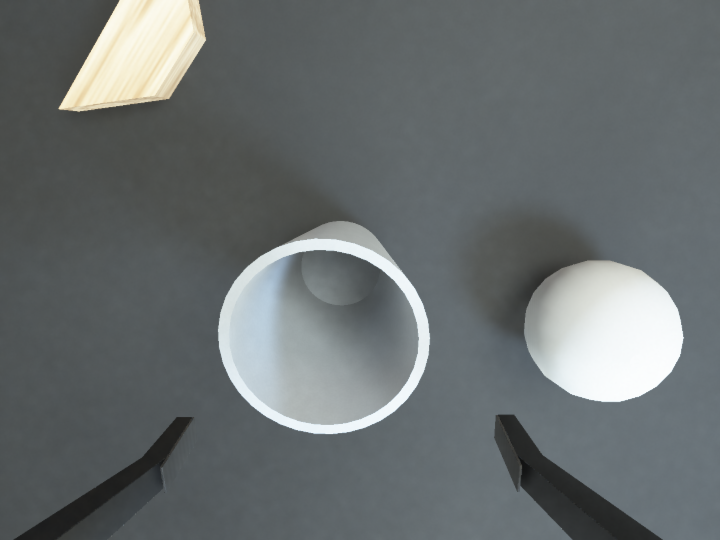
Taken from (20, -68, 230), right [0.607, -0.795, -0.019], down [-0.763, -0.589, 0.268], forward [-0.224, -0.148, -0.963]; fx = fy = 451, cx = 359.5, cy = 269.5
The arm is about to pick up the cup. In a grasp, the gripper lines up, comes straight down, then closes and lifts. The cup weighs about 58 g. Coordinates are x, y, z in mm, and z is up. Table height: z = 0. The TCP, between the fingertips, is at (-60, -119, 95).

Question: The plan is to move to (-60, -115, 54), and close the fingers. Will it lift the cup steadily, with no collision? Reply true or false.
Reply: false
